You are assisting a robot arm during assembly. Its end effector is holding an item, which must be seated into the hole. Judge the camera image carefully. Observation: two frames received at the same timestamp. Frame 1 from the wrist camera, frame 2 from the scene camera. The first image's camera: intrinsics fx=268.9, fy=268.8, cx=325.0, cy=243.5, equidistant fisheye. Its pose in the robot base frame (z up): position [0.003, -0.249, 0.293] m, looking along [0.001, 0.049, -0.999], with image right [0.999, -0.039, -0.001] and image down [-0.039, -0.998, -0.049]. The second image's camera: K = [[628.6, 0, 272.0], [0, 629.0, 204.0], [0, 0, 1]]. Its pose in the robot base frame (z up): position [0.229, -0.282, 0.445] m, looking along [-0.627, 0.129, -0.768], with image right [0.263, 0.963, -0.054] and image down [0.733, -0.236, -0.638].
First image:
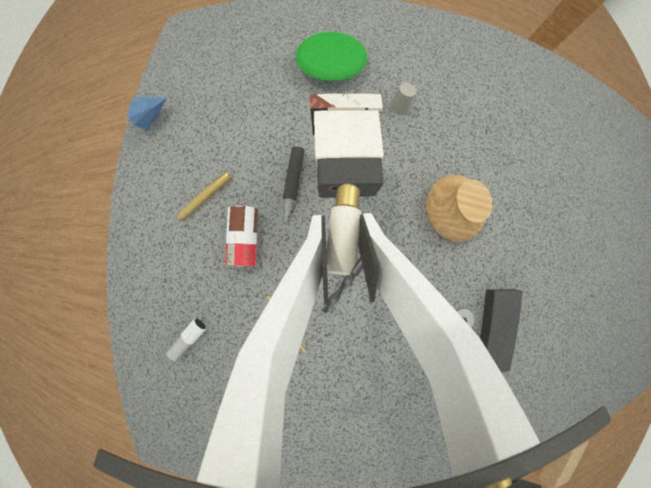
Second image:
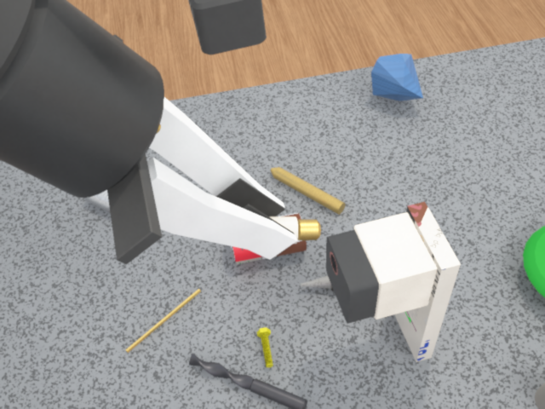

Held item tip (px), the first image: (348, 187)
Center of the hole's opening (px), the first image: (339, 188)
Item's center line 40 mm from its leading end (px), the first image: (340, 260)
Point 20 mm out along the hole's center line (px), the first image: (341, 216)
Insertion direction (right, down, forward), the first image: [-0.04, -1.00, 0.05]
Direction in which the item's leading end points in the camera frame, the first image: [0.12, -0.97, 0.21]
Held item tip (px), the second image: (319, 229)
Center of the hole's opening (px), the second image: (333, 263)
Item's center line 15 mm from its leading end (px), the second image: (293, 230)
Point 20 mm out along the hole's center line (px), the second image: (303, 271)
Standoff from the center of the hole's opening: 10.7 mm
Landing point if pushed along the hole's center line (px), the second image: (336, 225)
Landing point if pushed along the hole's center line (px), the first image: (347, 168)
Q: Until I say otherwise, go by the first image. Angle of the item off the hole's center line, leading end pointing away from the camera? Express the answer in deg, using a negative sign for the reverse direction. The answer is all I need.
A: 10
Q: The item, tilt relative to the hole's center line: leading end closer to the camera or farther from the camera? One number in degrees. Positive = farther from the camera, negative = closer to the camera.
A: 10
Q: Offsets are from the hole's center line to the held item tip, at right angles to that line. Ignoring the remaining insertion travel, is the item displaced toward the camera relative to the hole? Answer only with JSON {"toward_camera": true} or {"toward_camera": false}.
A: {"toward_camera": true}
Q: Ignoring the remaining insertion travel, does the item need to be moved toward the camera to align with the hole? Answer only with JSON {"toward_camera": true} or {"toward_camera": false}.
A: {"toward_camera": false}
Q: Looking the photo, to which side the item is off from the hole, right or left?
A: Right
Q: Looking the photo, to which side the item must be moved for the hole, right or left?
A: Left
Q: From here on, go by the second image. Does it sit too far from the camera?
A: No.
